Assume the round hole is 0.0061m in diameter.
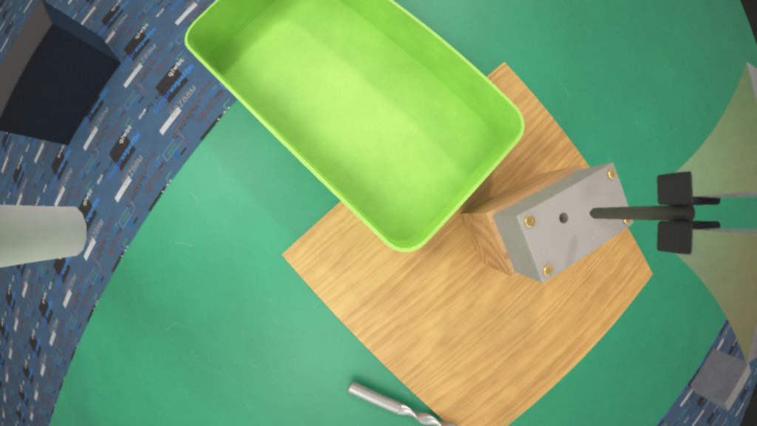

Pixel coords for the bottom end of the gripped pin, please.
(591, 213)
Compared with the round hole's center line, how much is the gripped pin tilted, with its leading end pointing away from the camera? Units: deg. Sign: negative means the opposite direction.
5
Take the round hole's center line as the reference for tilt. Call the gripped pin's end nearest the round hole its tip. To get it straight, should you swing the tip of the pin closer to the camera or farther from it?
closer
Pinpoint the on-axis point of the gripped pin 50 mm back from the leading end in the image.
(651, 213)
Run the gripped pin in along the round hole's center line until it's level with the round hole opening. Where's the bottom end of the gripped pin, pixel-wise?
(578, 213)
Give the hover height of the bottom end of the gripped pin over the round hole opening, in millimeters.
13.1 mm
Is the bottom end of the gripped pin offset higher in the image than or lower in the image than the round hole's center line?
Higher
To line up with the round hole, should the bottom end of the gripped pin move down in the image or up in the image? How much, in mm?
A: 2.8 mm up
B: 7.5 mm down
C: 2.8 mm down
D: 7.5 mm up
C
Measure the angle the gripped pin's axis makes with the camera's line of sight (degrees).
32°
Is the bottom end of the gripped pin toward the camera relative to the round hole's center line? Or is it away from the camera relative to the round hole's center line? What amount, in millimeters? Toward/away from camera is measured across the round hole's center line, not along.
Away, 10.2 mm
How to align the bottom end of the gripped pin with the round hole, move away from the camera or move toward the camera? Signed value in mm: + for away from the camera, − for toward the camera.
-10.2
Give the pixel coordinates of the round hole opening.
(563, 218)
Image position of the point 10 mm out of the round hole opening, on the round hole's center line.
(573, 218)
